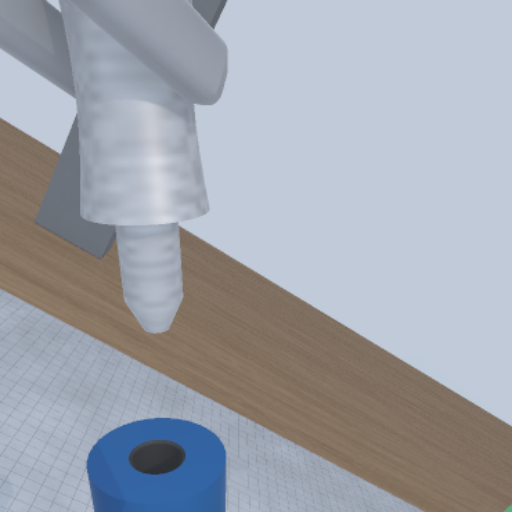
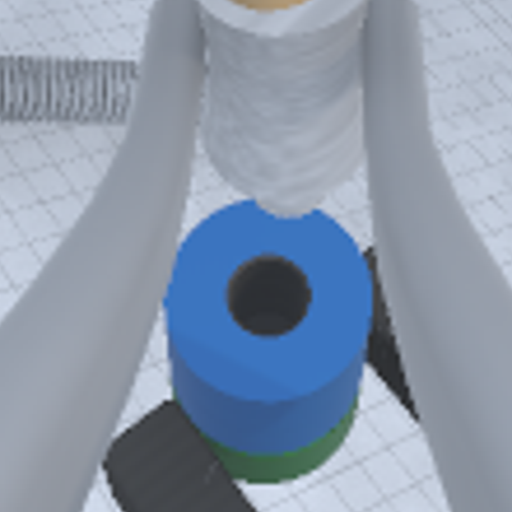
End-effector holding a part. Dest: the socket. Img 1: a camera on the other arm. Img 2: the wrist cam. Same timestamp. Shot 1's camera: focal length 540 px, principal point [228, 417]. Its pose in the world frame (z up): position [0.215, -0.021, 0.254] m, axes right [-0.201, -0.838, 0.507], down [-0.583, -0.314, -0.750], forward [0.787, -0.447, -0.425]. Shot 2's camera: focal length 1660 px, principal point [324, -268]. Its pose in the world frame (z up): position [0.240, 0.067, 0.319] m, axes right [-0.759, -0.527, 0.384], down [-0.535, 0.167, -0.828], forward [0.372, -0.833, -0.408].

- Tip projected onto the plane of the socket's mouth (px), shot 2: [285, 295]
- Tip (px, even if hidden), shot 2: [289, 199]
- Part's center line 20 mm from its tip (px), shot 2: [285, 77]
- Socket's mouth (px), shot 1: [157, 456]
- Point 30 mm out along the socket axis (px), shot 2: [273, 139]
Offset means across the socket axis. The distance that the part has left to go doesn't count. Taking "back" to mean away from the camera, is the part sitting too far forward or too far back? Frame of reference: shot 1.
too far forward
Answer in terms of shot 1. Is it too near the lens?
Yes
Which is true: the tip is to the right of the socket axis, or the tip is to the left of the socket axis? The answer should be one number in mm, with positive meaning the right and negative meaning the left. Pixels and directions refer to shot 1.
1
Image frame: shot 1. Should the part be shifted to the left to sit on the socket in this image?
Yes
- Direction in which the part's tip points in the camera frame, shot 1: [0.02, 0.84, 0.54]
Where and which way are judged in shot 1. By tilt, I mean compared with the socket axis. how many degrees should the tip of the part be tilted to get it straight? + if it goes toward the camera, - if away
-2°
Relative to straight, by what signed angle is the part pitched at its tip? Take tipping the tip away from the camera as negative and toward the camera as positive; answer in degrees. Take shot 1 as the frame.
+2°
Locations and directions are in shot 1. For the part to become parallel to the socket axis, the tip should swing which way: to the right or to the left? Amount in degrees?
1 degree left
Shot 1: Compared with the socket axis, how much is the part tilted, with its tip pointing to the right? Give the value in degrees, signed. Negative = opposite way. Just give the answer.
1
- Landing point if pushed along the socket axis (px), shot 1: [165, 460]
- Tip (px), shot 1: [156, 328]
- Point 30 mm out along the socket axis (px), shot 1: [140, 235]
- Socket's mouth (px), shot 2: [268, 295]
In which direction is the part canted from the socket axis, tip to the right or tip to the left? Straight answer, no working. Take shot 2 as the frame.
Right
